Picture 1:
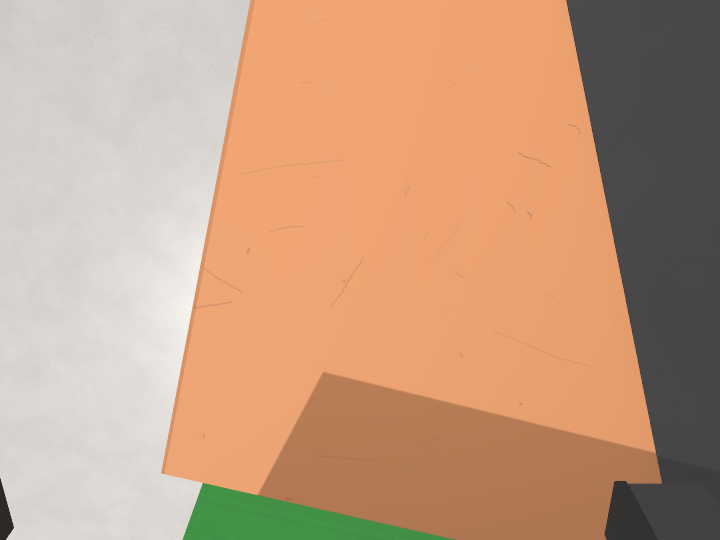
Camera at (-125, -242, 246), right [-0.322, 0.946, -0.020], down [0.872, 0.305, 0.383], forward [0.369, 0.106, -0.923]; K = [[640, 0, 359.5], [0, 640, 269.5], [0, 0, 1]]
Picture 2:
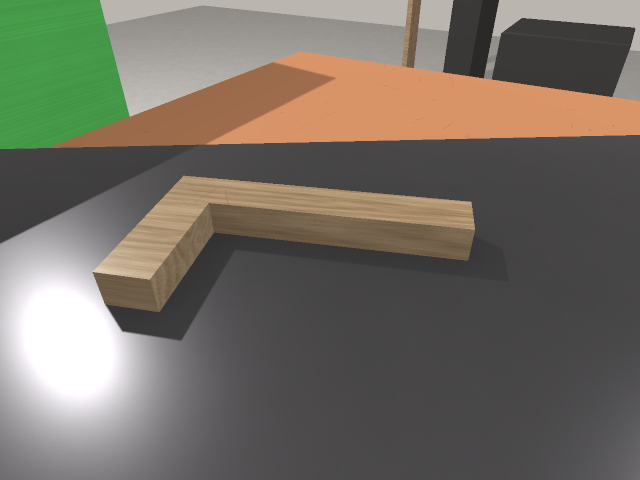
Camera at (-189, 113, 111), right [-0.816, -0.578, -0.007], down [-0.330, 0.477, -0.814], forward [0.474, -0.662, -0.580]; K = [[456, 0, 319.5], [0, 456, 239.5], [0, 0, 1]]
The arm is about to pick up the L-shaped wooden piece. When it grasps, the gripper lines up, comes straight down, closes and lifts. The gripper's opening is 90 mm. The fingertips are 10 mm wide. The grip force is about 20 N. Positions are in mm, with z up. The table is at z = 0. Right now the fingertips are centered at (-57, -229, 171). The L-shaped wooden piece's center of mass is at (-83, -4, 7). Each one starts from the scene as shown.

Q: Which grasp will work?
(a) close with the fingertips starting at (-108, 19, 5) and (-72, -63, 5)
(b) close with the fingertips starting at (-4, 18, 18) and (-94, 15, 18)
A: (a)
